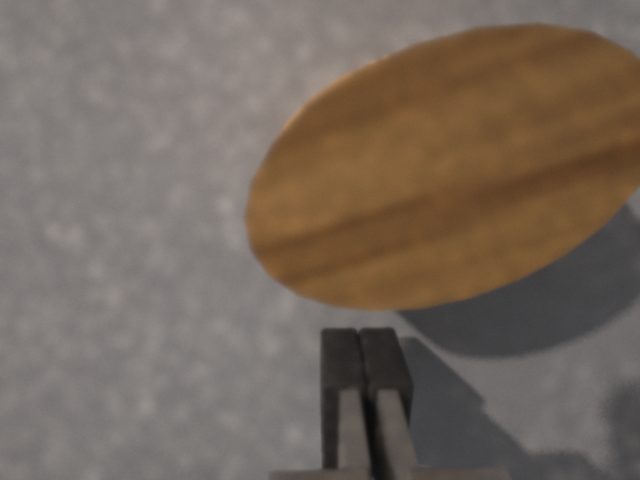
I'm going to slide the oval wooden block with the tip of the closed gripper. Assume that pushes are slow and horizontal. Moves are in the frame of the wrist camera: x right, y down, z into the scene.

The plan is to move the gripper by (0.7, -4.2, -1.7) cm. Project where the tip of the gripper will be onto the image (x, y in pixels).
(400, 185)

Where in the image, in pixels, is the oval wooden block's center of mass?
(416, 164)

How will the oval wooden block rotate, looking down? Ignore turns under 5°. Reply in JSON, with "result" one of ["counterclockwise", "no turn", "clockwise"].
{"result": "no turn"}
